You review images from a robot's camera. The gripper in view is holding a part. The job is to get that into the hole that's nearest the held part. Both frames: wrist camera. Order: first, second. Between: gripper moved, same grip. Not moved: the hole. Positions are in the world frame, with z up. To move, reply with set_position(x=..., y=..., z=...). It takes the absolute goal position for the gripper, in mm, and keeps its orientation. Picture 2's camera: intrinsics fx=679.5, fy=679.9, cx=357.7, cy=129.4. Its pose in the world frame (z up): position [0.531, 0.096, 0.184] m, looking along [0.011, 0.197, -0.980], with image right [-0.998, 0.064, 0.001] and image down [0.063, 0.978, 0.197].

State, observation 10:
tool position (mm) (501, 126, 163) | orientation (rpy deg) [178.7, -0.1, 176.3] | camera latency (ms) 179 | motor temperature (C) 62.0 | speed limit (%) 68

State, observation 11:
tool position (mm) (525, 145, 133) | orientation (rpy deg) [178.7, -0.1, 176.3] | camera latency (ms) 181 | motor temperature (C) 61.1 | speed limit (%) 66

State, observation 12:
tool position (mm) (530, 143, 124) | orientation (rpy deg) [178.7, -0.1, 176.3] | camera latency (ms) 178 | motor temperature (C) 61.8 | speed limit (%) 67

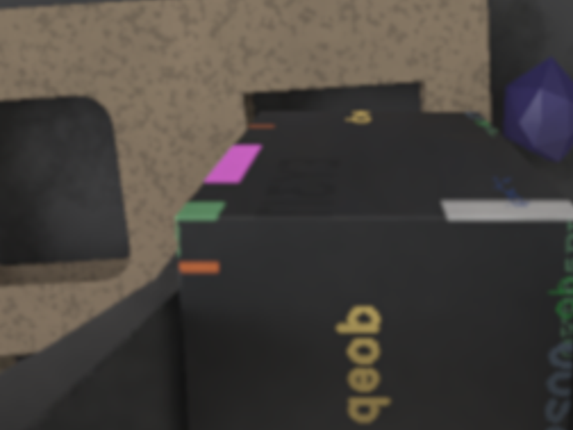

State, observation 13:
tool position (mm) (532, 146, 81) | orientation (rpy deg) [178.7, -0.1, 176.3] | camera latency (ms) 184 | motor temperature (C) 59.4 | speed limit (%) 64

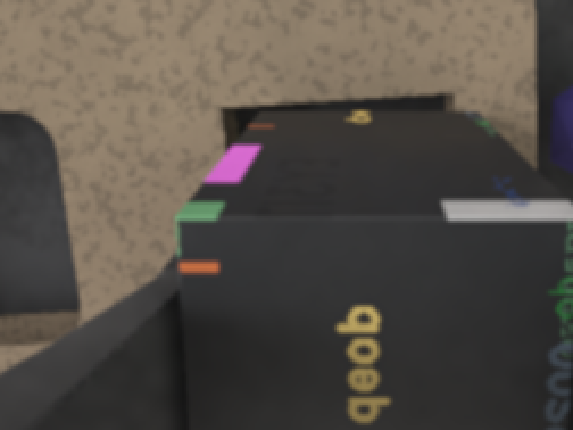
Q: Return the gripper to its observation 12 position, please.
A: set_position(x=530, y=143, z=124)
